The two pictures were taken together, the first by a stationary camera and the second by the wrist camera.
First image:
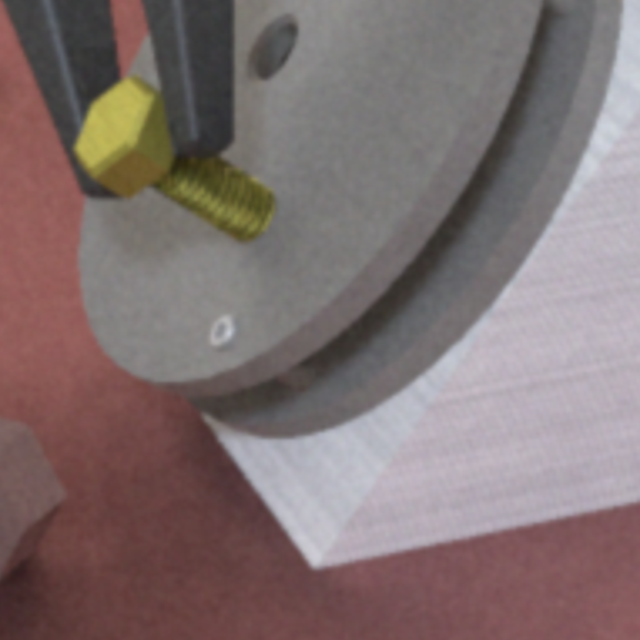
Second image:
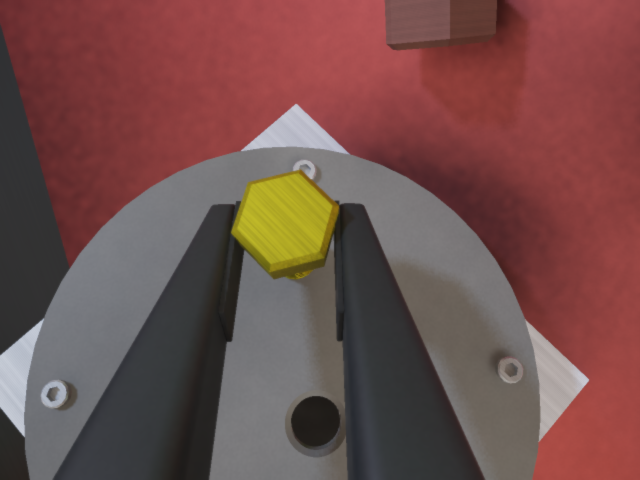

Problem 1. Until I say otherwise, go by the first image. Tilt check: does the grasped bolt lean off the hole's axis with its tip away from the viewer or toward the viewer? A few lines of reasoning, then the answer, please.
Tip at (256, 216)
30 mm back along its center line: (136, 140)
If it were straight, that would be at (132, 143)
The difference has a component of 2.5 px toward the viewer
At about 2.45 px/mm, that's 2.5 / 2.45 = 1.0 mm
Its rear end leans asin(1.0 / 30) = 2° that way, so its tip points away from the viewer
Answer: away
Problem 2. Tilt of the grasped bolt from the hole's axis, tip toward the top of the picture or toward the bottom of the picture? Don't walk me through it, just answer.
down
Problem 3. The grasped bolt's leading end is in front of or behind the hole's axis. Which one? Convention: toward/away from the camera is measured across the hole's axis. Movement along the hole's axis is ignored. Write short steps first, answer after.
Tip at (256, 216), hole at (272, 48)
Gap along the axis ≈ 0.4 mm
Pushed straight in, it lands at (257, 217)
Its miss has a component of 75.4 px toward the viewer
Scale that way ≈ 2.5 px/mm
Offset = 75.4 / 2.5 = 30.2 mm
Answer: in front
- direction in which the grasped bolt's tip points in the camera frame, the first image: [0.75, 0.50, 0.44]
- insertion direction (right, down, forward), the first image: [0.78, 0.48, 0.41]
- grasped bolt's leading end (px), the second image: (295, 257)
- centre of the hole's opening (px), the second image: (316, 423)
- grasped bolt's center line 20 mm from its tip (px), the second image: (290, 239)
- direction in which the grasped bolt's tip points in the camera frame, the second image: [0.00, 0.25, 0.97]
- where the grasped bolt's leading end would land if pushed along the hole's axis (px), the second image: (295, 258)
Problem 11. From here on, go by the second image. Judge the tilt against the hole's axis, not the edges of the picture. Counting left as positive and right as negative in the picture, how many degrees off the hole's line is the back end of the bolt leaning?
3°
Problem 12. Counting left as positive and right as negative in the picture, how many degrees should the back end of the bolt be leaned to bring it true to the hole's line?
-3°
